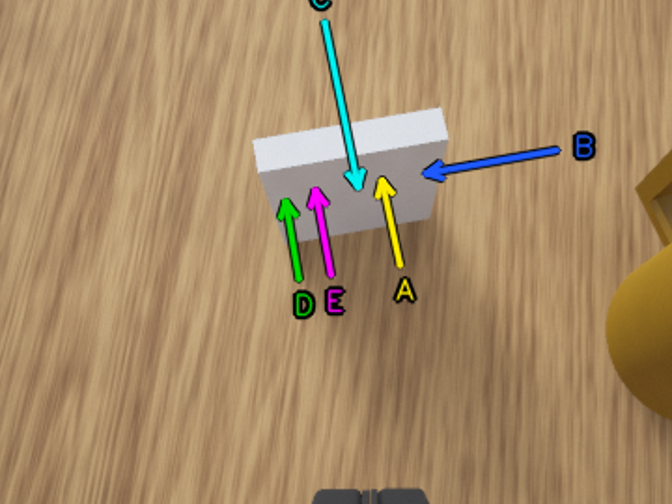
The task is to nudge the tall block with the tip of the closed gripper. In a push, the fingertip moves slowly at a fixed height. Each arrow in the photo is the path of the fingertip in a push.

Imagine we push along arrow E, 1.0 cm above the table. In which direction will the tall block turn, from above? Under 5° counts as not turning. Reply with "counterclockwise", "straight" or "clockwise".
clockwise
